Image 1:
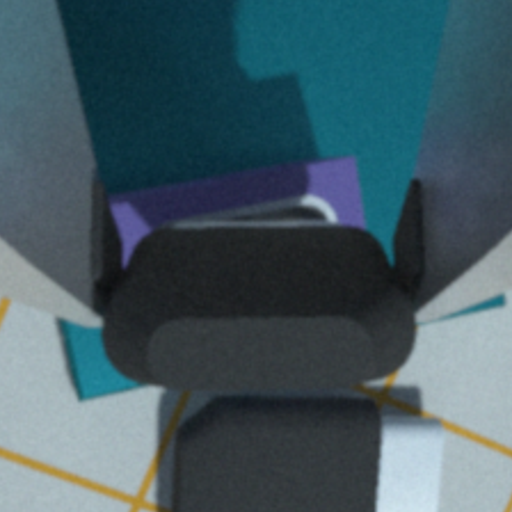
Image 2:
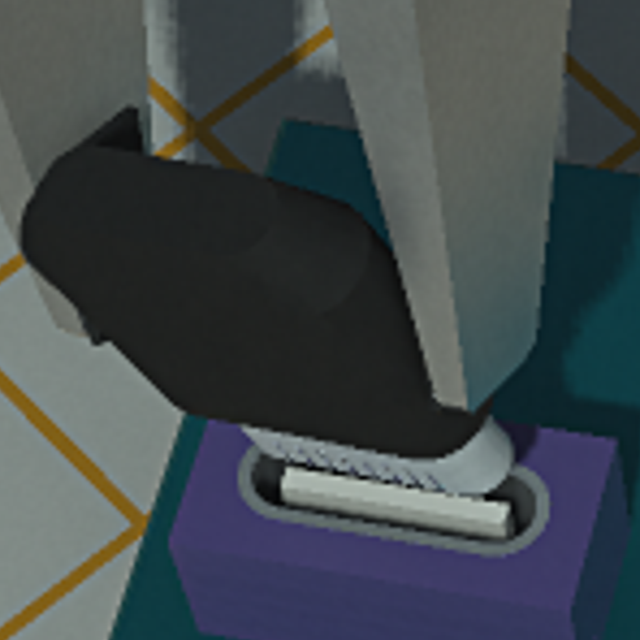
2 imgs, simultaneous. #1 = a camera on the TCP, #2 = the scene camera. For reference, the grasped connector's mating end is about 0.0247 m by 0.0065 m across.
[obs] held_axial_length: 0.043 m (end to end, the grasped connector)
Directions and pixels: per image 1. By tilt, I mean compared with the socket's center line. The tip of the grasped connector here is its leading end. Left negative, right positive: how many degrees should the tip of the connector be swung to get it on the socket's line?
-13°

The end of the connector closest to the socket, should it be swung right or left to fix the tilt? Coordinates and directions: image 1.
It should be swung left.

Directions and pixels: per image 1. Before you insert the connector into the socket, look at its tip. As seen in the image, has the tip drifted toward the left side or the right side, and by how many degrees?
The right side, 13 degrees

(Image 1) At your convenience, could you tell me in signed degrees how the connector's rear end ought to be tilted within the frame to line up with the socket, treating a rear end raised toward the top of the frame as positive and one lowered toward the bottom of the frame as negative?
+9°

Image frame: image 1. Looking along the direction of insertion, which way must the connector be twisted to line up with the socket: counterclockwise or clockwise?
counterclockwise

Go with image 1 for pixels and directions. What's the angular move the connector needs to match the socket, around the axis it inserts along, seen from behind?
8 degrees counterclockwise

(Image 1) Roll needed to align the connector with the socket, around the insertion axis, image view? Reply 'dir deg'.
ccw 8
